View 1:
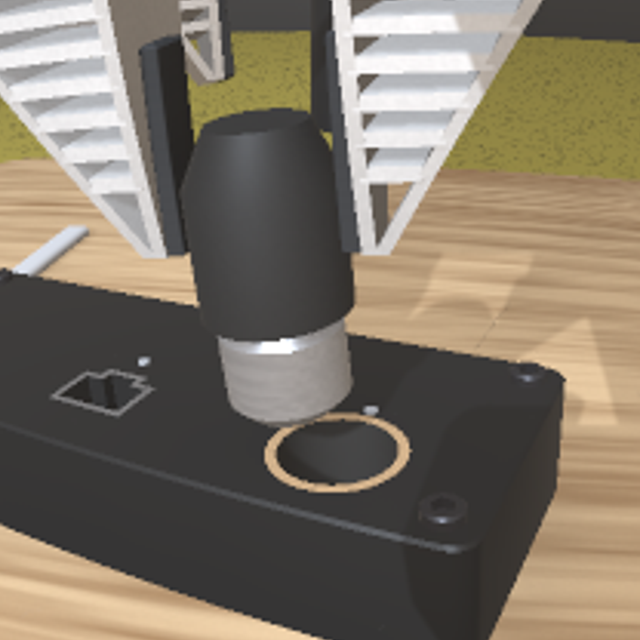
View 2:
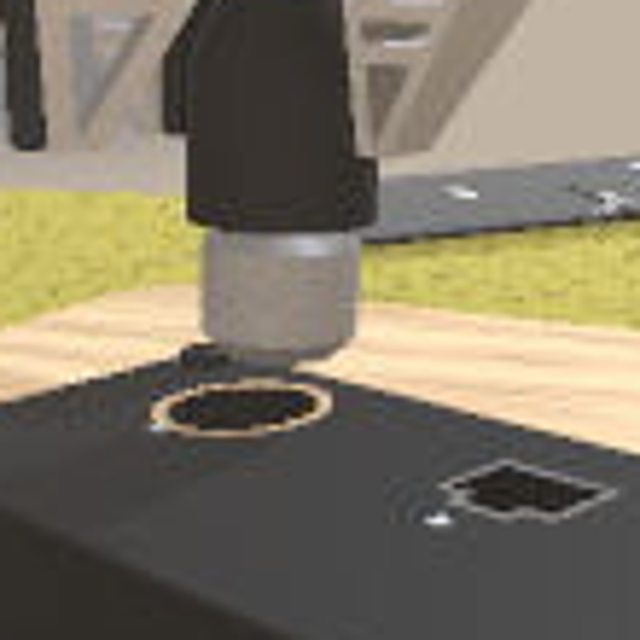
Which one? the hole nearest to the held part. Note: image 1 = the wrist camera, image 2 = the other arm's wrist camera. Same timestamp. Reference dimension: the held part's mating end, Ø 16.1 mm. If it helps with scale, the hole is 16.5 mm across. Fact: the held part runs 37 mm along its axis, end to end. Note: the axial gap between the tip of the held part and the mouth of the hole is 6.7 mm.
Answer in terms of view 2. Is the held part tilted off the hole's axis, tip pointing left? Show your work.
Tip at [279, 351]
30 mm back along its center line: [283, 60]
If it were straight, that would be at [260, 61]
The difference has a component of 22.8 px right
At about 10.01 px/mm, that's 22.8 / 10.01 = 2.3 mm
Its top leans asin(2.3 / 30) = 4° that way, so its tip points left
Answer: yes
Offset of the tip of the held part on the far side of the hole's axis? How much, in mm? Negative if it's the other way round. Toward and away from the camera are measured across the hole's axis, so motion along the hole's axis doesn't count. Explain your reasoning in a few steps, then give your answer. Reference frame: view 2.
View 2: tip at [279, 351], hole at [241, 407]
View 1: tip at [292, 403], hole at [337, 450]
Let g be the gap along the axis, d the offset away from view 2's camera, and s the offset to the right in view 2
s ≈ 4.4 mm
In view 2 it looks 5.5 mm out along the axis: 0.96 g + 0.28 d = 5.5
In view 1 it looks 6.4 mm out along the axis: 0.85 g - 0.49 d - 0.22 s = 6.4
Solving: g = 6.7 mm, d = -3.4 mm
Answer: -3.4
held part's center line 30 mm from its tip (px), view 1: [261, 180]
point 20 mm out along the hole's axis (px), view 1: [329, 311]
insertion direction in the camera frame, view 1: [-0.06, 0.91, 0.41]
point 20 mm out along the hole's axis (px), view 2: [228, 222]
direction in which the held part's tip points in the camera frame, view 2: [-0.01, 0.98, 0.22]
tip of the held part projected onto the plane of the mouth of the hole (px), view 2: [284, 413]
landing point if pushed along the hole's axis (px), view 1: [296, 447]
